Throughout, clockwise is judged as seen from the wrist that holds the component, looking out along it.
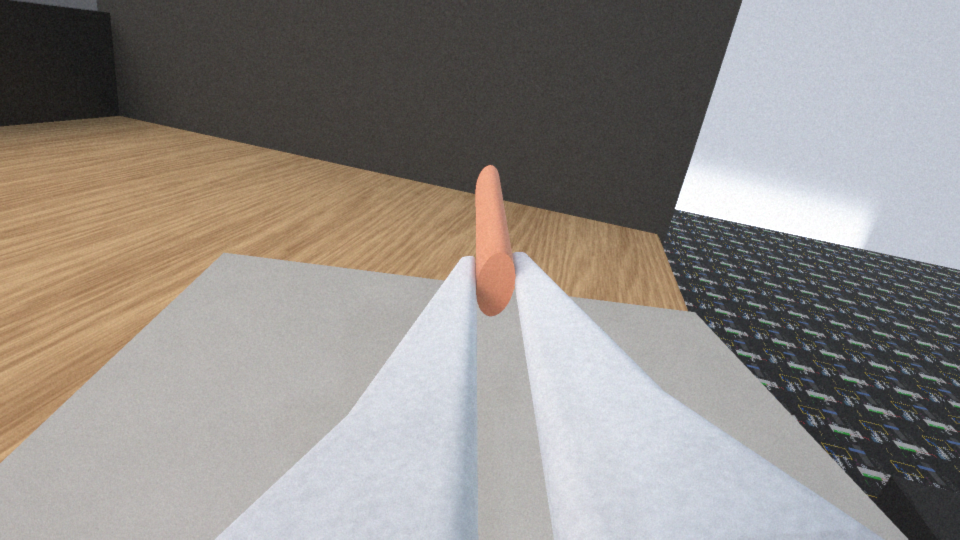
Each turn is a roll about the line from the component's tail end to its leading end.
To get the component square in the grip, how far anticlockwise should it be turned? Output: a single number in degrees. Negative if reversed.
14
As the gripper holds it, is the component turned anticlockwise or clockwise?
Clockwise
